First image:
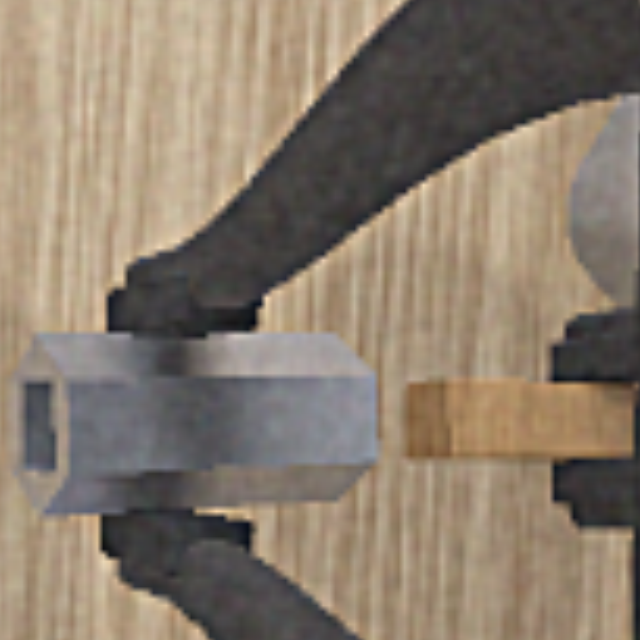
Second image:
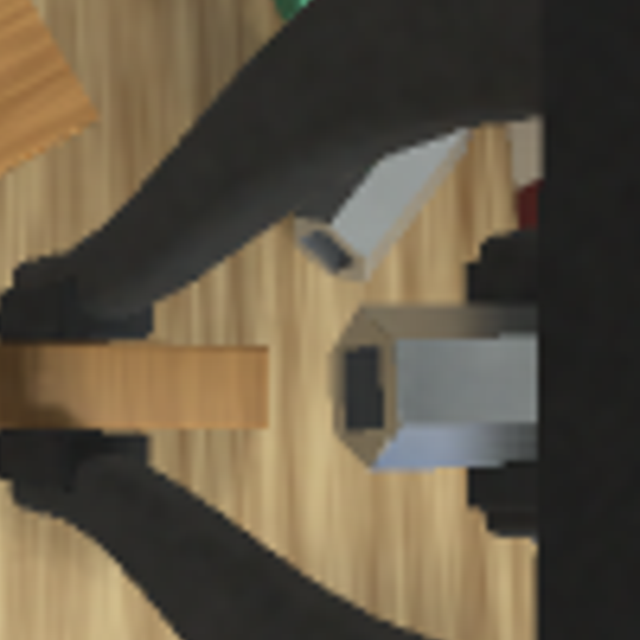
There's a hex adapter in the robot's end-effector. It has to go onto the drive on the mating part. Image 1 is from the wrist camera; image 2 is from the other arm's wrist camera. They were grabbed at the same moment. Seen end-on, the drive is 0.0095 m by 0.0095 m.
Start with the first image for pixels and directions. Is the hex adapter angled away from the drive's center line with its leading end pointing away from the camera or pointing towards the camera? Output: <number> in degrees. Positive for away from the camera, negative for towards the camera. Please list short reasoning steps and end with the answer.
Leading end at [339, 417]
30 mm back along its center line: [106, 423]
If it were straight, that would be at [106, 413]
The difference has a component of 0.3 px away from the camera
At about 3.71 px/mm, that's 0.3 / 3.71 = 0.1 mm
Its tail end leans asin(0.1 / 30) = 0° that way
Answer: 0
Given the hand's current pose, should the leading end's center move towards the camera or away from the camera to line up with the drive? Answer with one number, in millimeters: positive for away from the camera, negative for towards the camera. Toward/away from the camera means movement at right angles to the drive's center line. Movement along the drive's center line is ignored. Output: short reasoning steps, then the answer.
The first image: leading end at [339, 417], drive at [427, 420]
The second image: leading end at [362, 388], drive at [252, 387]
Let g be the gap along the axis, d the offset away from the first image's camera, and s the offset downward in the first image
s ≈ -0.1 mm
In the first image it looks 10.2 mm out along the axis: 0.82 g + 0.57 d = 10.2
In the second image it looks 12.9 mm out along the axis: 0.92 g - 0.4 d - 0.03 s = 12.9
Solving: g = 13.4 mm, d = -1.4 mm
Answer: 1.4
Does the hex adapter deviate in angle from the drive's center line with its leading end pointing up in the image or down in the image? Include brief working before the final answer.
Leading end at [339, 417]
30 mm back along its center line: [106, 423]
If it were straight, that would be at [106, 413]
The difference has a component of 10.3 px down in the image
At about 9.15 px/mm, that's 10.3 / 9.15 = 1.1 mm
Its tail end leans asin(1.1 / 30) = 2° that way, so its leading end points up in the image
Answer: up
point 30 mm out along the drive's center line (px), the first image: [209, 416]
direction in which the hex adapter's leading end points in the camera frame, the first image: [0.89, -0.02, 0.45]
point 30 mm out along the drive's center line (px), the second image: [479, 389]
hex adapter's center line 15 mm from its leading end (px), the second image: [474, 384]
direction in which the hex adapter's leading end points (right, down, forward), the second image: [-0.95, 0.03, -0.30]
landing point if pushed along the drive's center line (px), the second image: [257, 387]
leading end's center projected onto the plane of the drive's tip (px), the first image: [433, 419]
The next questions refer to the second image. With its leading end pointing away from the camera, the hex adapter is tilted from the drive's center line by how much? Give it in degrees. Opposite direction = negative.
0
